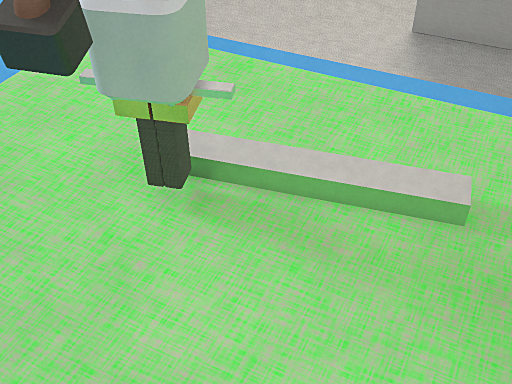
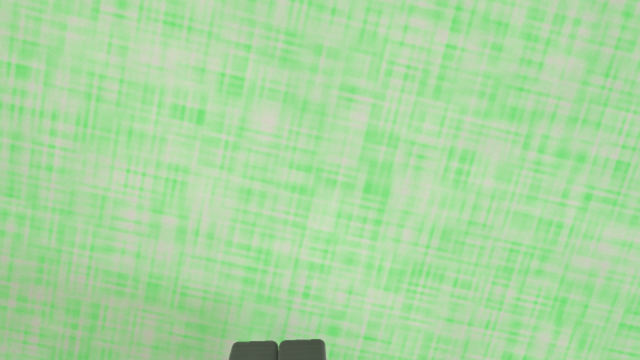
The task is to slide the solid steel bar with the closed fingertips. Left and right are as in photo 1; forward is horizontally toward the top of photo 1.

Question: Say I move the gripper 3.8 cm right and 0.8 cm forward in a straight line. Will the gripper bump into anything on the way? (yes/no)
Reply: yes
